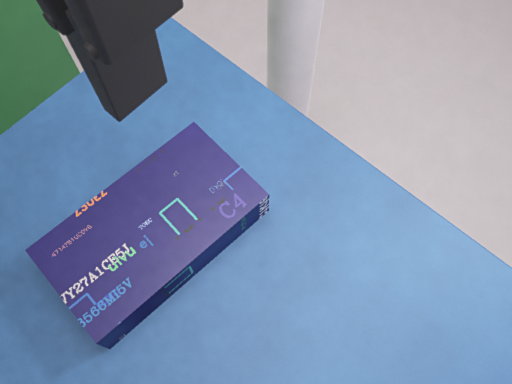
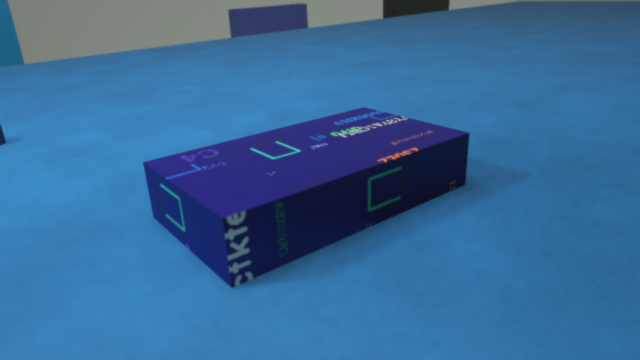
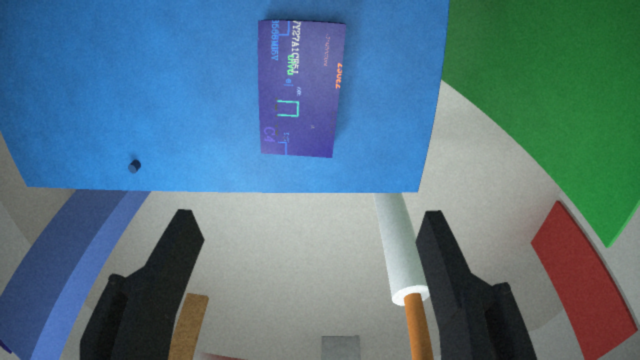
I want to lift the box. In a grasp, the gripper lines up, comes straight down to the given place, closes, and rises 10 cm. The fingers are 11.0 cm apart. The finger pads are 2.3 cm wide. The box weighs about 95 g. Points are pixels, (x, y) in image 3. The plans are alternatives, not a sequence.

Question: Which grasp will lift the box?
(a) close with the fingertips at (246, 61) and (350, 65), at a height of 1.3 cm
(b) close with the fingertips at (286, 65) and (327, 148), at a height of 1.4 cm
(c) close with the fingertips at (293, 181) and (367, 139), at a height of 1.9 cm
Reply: (a)

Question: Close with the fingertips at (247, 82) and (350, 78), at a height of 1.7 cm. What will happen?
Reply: It's held firmly, and lifts cleanly.

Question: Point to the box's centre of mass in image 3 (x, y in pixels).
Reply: (299, 89)
